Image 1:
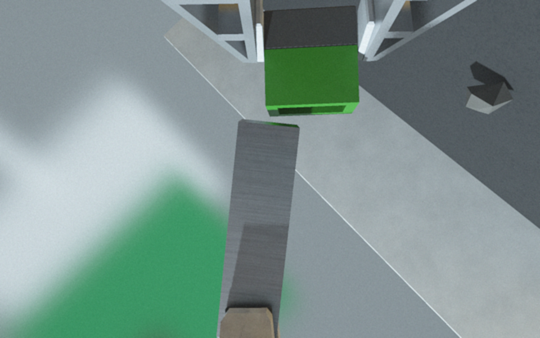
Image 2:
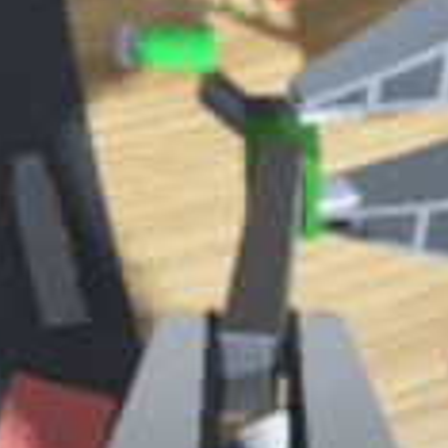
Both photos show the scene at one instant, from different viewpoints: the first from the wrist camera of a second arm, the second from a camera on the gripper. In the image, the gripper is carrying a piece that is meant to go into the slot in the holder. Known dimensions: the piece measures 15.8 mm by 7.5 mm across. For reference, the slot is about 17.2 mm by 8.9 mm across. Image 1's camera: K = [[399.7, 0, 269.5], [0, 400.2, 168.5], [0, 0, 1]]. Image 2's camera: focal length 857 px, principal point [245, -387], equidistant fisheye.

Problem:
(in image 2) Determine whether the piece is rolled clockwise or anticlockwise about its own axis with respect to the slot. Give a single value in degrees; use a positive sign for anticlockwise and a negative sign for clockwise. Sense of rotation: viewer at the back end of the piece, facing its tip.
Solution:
0
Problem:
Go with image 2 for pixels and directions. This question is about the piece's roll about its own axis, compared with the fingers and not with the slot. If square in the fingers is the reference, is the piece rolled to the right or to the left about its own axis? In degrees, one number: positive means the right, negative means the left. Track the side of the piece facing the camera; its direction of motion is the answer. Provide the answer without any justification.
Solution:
0
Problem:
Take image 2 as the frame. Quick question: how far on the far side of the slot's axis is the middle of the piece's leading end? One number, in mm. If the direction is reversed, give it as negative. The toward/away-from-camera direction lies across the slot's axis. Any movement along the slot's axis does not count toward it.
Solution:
-10.8
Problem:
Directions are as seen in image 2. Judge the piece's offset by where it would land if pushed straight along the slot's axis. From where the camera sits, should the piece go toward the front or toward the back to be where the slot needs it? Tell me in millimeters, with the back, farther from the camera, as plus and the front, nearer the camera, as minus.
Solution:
+10.8 mm
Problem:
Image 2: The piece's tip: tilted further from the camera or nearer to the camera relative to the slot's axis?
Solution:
Further
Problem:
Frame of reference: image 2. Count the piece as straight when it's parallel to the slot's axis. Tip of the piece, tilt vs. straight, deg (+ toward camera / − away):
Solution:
-8°
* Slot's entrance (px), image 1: [311, 110]
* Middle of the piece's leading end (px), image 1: [270, 122]
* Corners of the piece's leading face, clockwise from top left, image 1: [242, 118], [297, 124], [297, 125], [245, 120]
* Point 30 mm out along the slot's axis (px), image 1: [314, 226]
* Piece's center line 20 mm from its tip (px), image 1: [262, 197]
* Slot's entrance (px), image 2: [282, 202]
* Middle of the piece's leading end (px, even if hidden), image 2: [282, 170]
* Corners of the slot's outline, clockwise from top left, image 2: [258, 170], [306, 169], [305, 232], [259, 233]
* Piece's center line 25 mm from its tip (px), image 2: [270, 244]
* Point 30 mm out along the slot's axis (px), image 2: [288, 310]
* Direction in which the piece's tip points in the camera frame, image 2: [0.11, 0.12, 0.99]
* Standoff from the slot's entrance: 2.8 mm
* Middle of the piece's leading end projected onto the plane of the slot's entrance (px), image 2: [281, 161]
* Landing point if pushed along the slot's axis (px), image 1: [270, 111]
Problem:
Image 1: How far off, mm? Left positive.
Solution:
10.8 mm
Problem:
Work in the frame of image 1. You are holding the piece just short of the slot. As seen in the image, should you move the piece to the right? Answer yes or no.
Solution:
Yes
